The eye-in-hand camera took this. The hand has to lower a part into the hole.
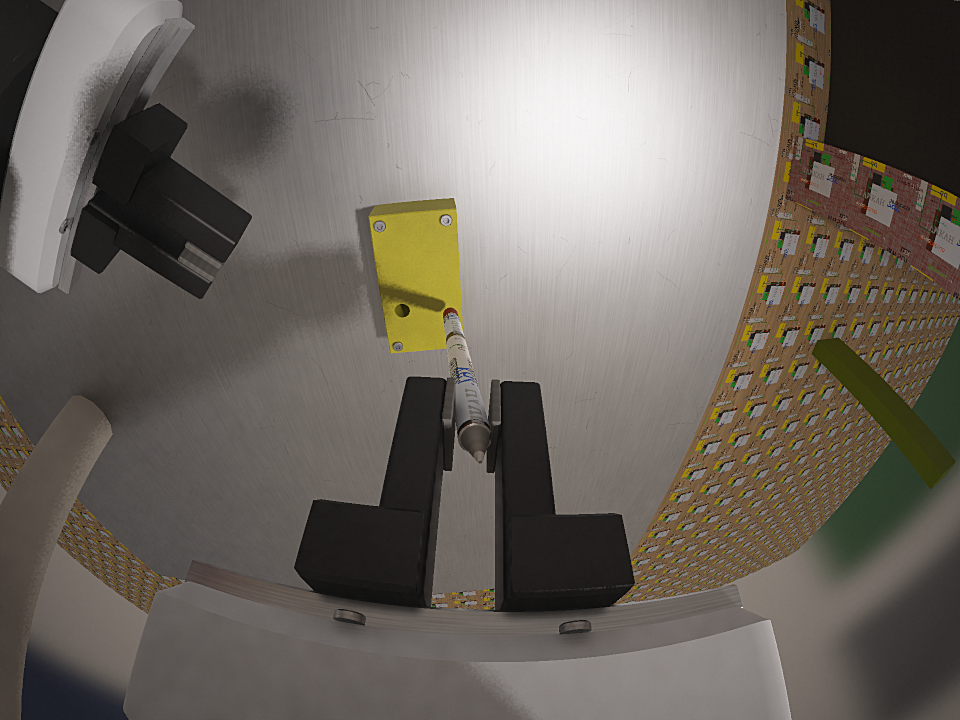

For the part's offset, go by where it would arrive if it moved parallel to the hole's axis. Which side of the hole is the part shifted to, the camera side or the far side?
The camera side, 5.5 mm.

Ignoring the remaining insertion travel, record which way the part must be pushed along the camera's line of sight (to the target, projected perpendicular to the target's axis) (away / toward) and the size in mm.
Away, 5.5 mm

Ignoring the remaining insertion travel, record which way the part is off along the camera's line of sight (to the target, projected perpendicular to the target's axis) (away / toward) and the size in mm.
Toward, 5.5 mm

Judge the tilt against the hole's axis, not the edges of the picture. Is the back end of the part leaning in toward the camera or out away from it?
toward

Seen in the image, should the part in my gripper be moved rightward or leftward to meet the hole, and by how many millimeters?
Leftward, 26.2 mm

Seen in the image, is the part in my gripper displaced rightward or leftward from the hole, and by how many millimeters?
Rightward, 26.2 mm
